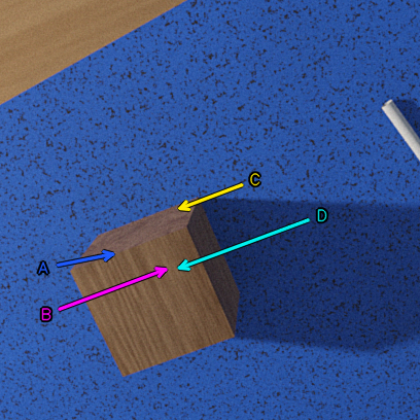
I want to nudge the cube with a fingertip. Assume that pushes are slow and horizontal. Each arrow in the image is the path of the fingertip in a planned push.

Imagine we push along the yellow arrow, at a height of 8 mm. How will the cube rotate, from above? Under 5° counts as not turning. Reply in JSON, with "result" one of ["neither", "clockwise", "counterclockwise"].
{"result": "counterclockwise"}
